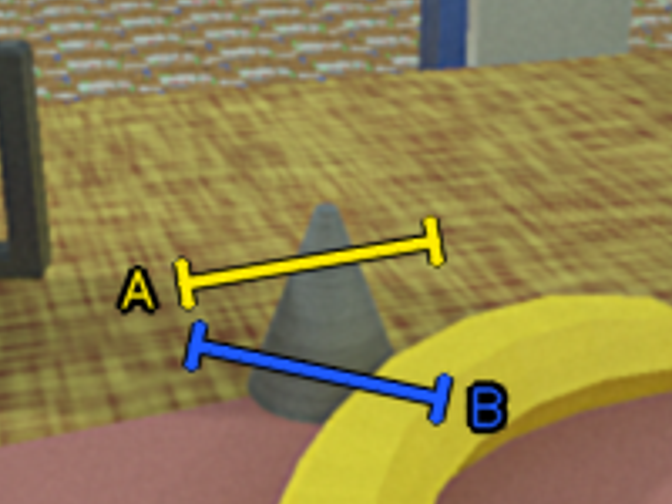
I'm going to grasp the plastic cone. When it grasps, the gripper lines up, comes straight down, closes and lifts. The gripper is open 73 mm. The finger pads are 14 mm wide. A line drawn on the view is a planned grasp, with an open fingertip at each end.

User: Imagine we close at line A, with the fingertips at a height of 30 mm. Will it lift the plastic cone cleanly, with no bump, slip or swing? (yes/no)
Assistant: no
